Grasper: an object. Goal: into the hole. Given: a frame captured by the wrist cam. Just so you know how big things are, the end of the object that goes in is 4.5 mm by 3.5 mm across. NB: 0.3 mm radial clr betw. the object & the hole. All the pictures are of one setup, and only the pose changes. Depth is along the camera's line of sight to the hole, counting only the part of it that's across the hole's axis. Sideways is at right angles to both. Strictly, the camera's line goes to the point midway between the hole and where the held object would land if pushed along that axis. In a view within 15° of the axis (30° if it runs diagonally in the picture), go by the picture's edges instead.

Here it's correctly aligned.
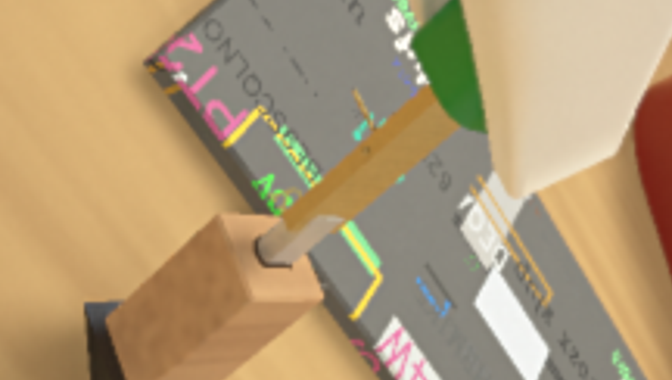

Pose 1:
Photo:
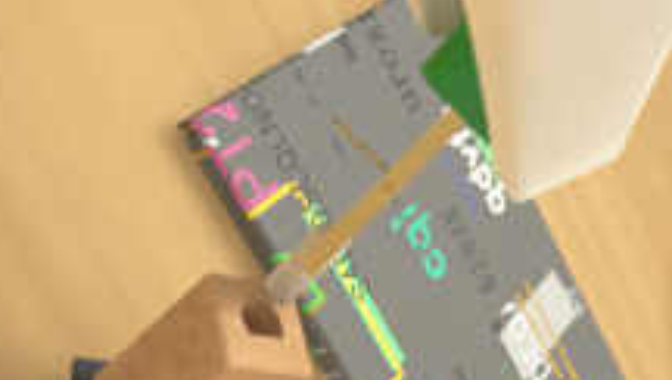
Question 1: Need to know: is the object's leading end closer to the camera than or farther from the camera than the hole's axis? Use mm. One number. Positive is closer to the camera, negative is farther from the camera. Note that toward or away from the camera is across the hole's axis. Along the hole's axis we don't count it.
-4.0
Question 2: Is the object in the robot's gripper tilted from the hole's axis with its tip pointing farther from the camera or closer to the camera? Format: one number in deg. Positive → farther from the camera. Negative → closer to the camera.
-5
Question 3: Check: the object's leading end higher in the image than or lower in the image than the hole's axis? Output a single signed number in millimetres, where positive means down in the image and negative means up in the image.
-1.0
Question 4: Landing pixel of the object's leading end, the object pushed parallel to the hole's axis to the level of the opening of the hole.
[275, 298]
